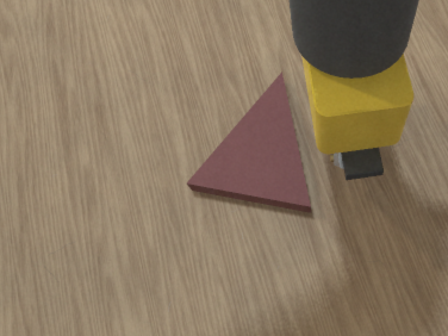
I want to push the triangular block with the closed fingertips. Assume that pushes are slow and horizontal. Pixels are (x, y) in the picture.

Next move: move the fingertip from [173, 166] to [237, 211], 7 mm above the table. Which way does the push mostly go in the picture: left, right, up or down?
right

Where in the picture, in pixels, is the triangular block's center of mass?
[261, 155]

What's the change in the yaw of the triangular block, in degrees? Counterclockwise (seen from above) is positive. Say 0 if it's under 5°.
45
